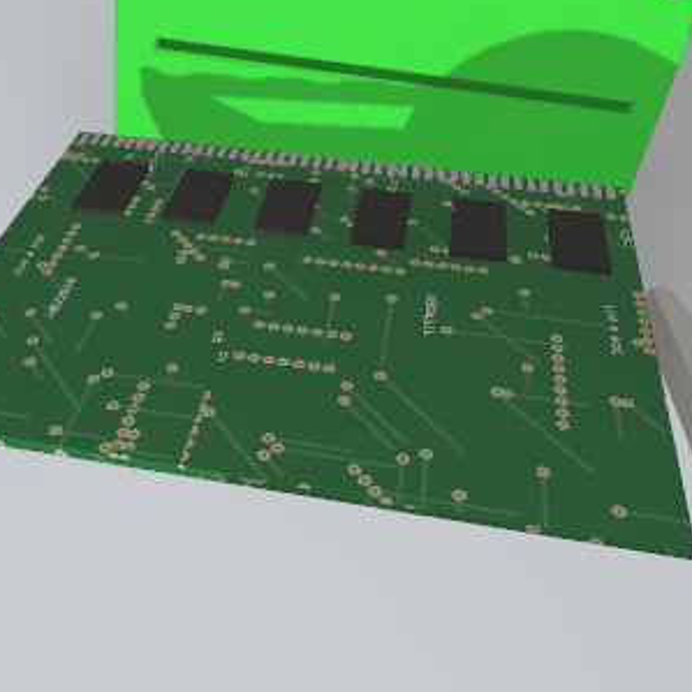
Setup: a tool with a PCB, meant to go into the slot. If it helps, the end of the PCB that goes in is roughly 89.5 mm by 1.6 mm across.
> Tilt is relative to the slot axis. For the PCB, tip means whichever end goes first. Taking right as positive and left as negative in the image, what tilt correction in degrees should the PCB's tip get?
-6°

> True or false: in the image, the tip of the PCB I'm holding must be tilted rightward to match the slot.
False

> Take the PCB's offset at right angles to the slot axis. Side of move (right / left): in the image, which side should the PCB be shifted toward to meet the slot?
Right

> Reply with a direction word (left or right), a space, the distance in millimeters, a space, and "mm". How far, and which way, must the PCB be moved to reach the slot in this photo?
right 9.0 mm

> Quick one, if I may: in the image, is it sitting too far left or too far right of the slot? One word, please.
left

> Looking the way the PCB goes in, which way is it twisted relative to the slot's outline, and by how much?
Counterclockwise, 6°

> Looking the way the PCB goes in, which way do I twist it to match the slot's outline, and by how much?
Clockwise, 6°

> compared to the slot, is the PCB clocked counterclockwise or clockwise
counterclockwise

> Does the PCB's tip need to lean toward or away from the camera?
It needs to lean toward the camera.
